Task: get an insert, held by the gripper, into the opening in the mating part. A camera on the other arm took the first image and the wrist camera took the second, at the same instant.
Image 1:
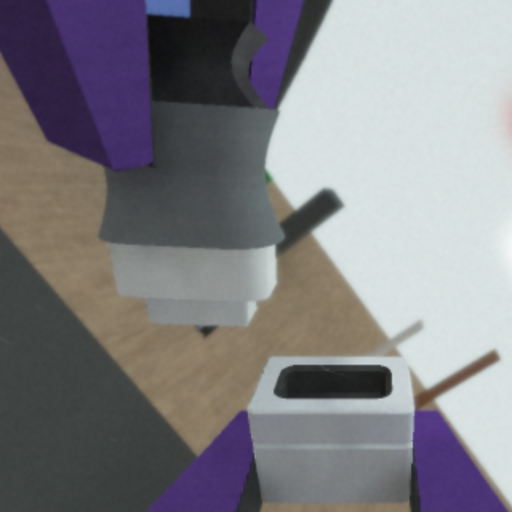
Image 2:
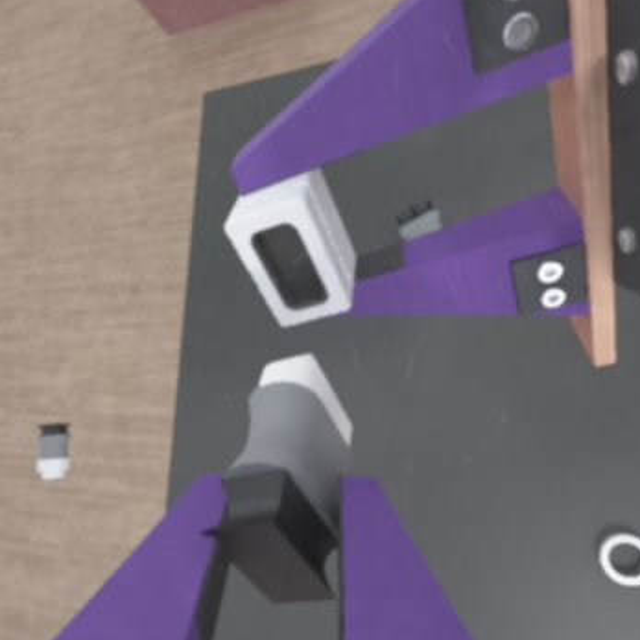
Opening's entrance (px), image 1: (334, 380)
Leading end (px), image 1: (205, 317)
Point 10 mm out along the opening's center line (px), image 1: (332, 336)
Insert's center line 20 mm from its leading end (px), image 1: (193, 212)
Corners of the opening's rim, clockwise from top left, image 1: (286, 367), (386, 367), (388, 395), (276, 395)
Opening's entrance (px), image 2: (290, 270)
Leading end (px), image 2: (313, 383)
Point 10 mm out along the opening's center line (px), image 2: (284, 295)
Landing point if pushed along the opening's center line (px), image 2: (318, 349)
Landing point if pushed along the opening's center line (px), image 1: (215, 371)
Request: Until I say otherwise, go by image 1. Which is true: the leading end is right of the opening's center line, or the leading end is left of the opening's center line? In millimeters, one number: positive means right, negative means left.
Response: -22.9
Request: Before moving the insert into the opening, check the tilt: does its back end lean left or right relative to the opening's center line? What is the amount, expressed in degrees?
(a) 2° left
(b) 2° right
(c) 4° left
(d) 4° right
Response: d
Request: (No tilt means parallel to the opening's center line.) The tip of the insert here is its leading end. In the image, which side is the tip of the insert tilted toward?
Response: Left
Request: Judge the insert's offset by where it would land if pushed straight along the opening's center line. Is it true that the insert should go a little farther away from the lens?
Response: No
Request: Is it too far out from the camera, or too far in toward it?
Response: Too far out from the camera, 9.9 mm.
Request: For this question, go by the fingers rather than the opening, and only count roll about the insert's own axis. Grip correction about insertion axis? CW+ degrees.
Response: +24°
